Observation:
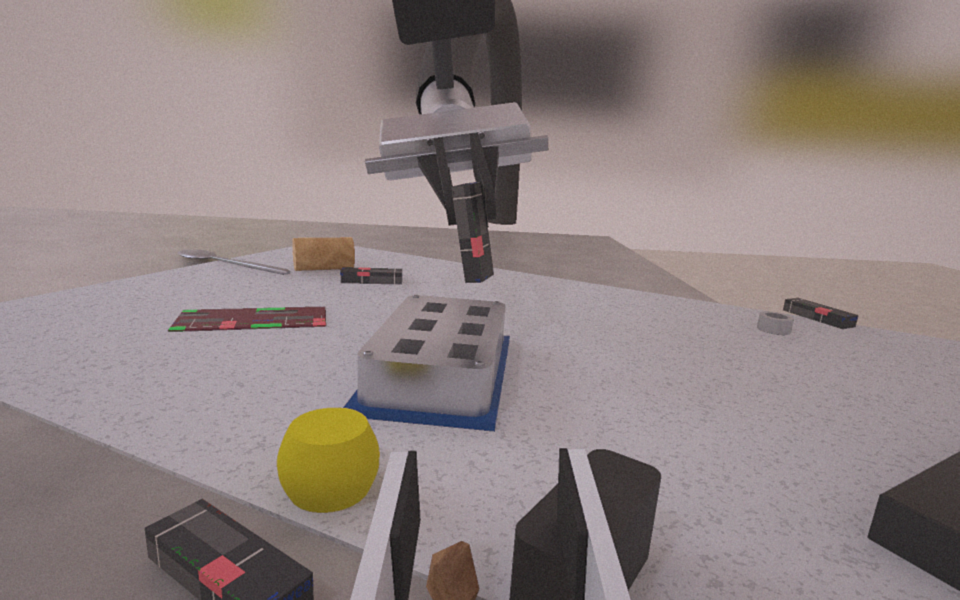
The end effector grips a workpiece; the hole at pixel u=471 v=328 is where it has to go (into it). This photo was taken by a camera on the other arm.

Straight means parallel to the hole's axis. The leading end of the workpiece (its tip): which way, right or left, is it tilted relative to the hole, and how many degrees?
Right, 11°

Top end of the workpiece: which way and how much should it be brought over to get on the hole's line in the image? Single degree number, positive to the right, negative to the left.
11°

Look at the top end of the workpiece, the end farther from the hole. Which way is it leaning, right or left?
Left

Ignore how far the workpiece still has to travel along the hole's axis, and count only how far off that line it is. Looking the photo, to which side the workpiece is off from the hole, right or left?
Right

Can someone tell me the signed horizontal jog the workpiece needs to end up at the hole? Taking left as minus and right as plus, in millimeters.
-3 mm

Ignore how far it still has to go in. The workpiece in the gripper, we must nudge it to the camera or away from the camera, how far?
To the camera, 19 mm.

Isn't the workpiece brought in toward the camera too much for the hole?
No

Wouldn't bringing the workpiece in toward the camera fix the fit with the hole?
Yes
